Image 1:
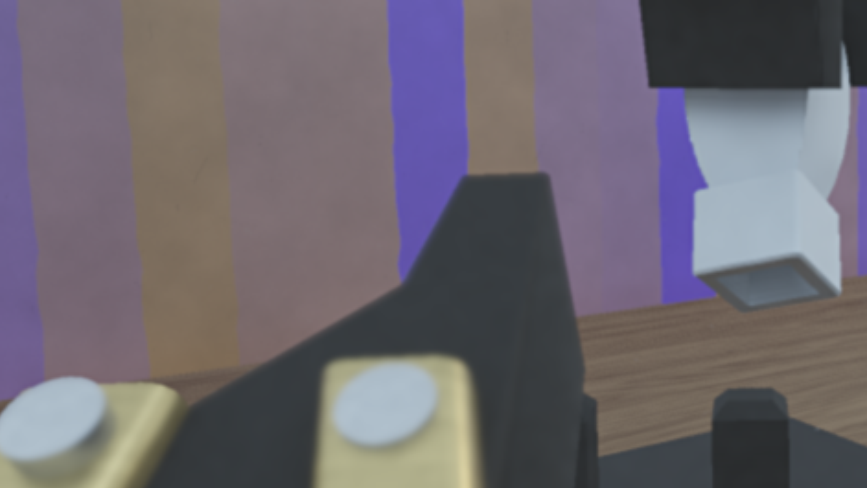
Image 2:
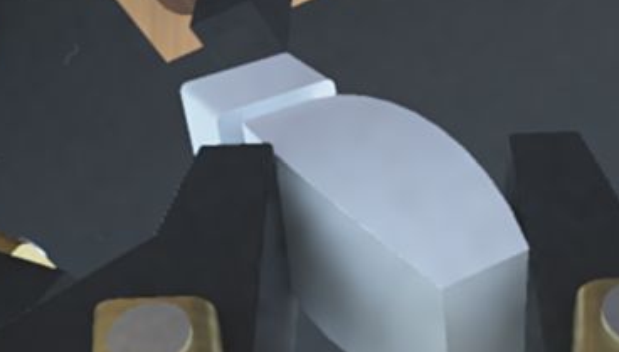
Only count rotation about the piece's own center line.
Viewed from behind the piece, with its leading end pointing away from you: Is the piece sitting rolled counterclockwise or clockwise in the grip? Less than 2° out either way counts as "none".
counterclockwise

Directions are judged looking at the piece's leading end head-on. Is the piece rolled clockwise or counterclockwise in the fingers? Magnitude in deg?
clockwise, 4°

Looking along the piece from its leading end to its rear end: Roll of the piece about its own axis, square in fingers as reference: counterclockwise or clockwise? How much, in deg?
clockwise, 4°

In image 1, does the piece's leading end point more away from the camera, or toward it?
toward
